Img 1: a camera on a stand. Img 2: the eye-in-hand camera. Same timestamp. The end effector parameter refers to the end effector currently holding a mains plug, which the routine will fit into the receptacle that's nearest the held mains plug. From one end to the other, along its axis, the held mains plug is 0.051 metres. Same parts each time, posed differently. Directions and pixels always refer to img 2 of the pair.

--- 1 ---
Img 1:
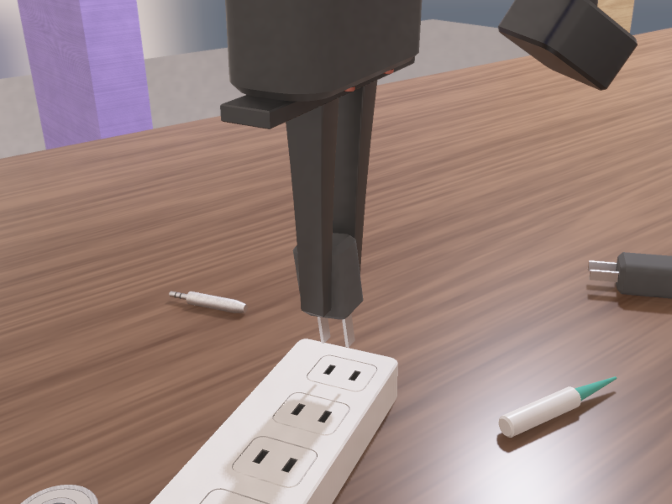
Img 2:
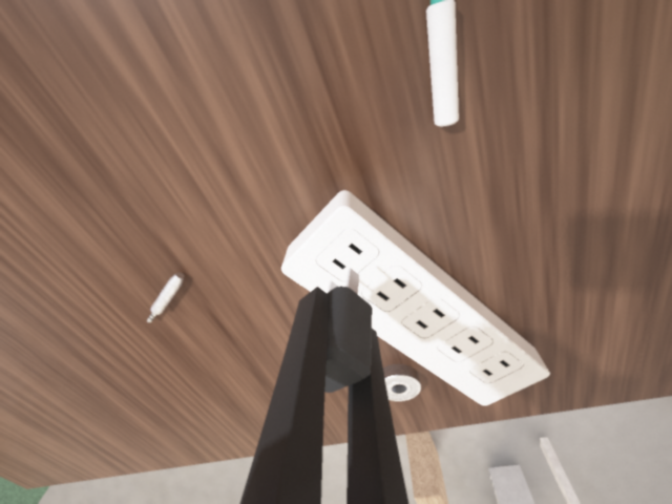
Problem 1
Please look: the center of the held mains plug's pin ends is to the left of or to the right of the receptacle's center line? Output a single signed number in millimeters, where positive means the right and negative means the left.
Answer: -1.1

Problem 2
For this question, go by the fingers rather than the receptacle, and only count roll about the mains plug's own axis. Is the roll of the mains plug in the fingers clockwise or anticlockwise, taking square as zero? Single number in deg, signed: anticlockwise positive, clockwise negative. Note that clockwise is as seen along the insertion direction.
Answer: 0.0

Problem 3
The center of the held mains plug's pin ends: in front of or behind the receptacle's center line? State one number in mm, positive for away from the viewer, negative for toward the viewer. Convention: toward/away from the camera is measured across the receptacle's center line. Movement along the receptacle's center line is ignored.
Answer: 1.3

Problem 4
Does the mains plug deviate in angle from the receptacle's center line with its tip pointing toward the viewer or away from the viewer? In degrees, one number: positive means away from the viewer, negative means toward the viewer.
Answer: -5.0

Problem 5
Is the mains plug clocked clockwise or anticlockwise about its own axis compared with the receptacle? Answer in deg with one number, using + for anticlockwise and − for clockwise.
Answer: -3.7

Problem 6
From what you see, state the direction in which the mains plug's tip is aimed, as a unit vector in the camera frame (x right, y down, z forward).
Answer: [0.11, -0.62, 0.78]

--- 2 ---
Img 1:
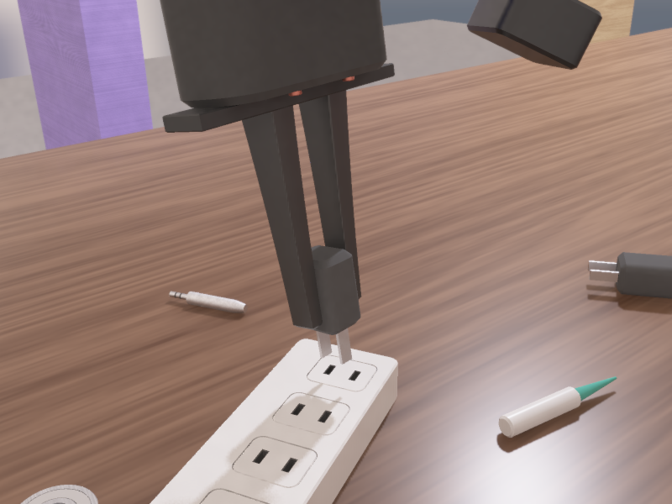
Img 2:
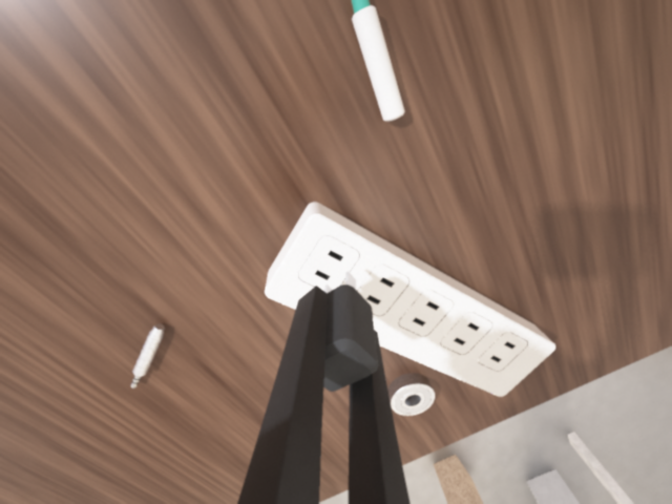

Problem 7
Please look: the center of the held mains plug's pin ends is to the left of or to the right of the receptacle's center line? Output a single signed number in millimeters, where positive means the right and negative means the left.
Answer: 3.8

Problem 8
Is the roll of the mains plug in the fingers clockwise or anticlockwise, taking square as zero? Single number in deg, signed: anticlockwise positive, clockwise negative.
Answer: -7.2

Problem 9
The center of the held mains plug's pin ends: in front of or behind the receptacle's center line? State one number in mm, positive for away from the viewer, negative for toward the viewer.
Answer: 3.9

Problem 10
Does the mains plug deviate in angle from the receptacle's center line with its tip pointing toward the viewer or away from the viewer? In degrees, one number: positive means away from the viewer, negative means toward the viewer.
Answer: -4.6

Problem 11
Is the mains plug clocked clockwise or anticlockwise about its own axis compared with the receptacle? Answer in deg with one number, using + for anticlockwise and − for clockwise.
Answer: -19.3

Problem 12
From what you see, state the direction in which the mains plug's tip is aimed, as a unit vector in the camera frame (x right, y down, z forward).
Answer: [0.02, -0.53, 0.85]

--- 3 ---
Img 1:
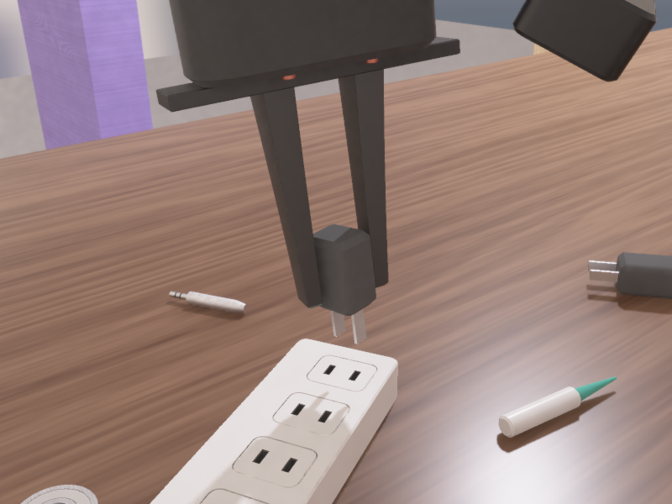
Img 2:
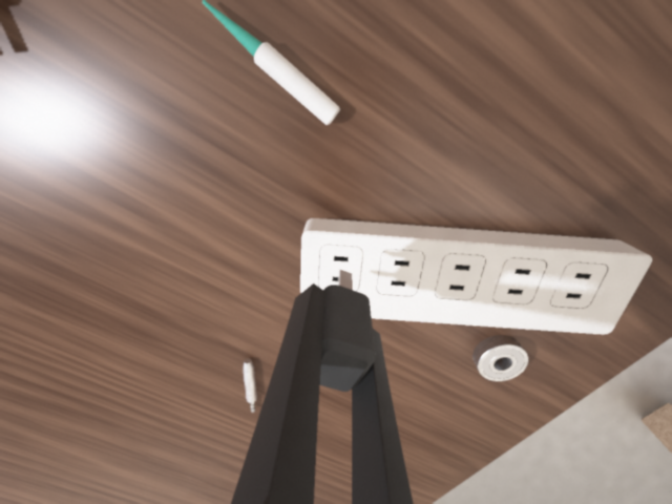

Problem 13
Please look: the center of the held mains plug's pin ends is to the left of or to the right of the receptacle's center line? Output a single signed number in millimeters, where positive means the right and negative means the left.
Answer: 0.2

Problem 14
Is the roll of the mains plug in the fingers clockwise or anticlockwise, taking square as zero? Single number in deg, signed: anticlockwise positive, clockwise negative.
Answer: 22.1

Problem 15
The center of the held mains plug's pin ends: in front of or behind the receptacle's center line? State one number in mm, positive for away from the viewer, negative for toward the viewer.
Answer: -4.3

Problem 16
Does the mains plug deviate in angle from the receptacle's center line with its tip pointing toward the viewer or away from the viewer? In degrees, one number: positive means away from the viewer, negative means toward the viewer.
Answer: -6.1

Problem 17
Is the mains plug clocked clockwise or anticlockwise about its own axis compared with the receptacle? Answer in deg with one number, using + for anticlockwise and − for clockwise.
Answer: -18.6

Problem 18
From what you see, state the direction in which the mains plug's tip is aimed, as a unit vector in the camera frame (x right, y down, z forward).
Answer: [0.02, -0.53, 0.85]
